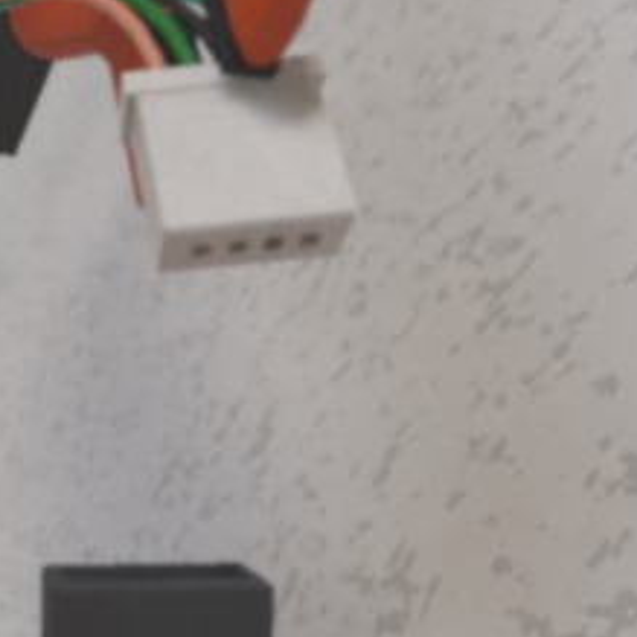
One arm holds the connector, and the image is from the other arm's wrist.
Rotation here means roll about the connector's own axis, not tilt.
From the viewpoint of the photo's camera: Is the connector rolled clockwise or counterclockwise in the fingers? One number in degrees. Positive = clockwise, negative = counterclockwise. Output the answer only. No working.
-16
